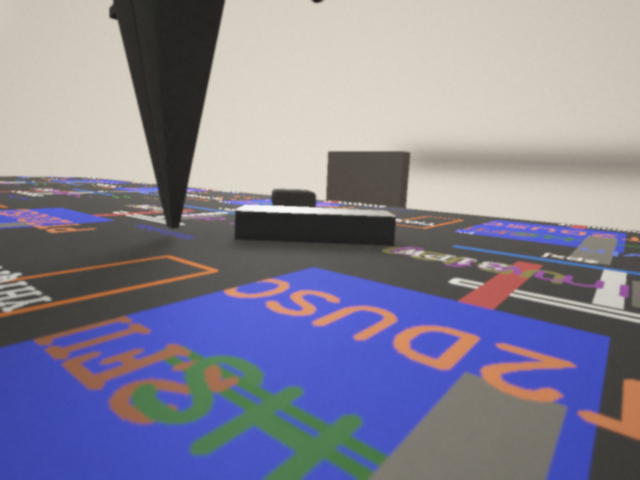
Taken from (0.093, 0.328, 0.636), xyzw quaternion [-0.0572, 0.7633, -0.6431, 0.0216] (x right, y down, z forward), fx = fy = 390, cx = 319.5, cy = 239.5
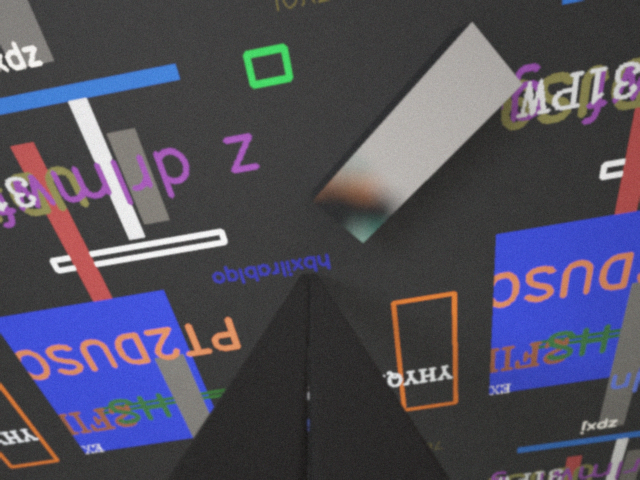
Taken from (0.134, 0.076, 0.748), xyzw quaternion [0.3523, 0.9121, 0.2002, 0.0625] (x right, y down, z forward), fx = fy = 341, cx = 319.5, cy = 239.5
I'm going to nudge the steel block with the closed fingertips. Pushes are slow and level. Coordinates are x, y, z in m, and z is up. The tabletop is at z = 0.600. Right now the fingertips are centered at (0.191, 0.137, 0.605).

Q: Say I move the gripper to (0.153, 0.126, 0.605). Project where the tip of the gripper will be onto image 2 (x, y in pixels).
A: (352, 210)

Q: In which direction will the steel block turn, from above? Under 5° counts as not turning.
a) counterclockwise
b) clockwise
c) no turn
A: c

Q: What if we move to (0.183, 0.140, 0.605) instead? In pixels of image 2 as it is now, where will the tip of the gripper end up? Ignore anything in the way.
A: (325, 270)

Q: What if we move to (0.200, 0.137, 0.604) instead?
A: (294, 287)

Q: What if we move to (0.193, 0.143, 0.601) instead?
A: (313, 282)
